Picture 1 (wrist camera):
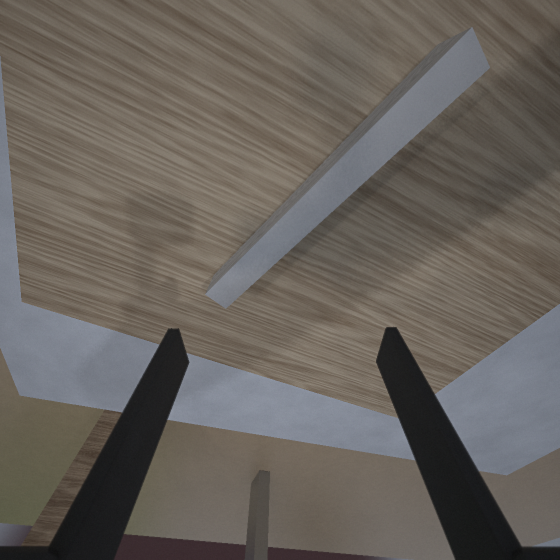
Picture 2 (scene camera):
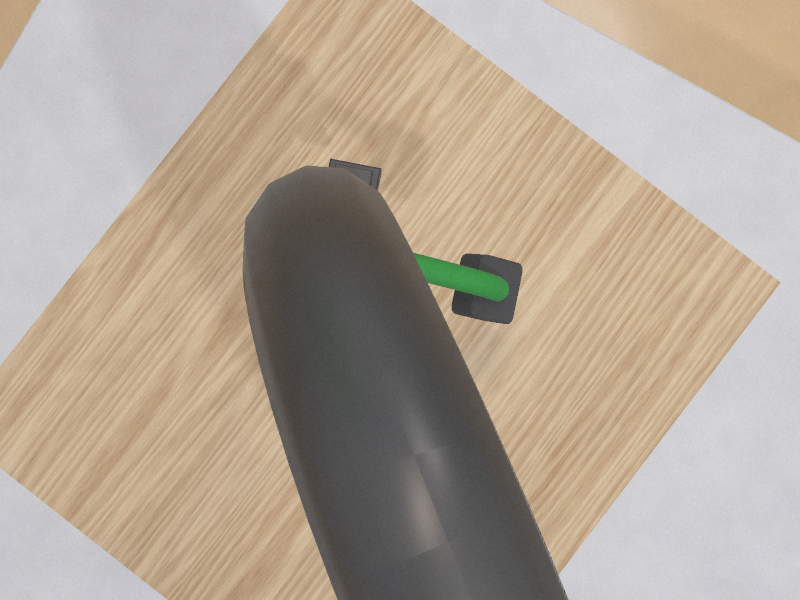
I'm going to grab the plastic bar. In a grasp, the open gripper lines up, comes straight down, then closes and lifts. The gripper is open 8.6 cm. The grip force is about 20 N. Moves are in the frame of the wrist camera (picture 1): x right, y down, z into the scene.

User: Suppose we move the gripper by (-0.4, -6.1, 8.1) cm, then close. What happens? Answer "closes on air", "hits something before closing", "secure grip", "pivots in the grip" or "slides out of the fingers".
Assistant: secure grip

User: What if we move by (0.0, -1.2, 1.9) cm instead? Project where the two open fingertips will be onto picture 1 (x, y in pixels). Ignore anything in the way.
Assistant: (199, 312) and (365, 311)

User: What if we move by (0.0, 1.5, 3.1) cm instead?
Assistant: (206, 356) and (357, 355)
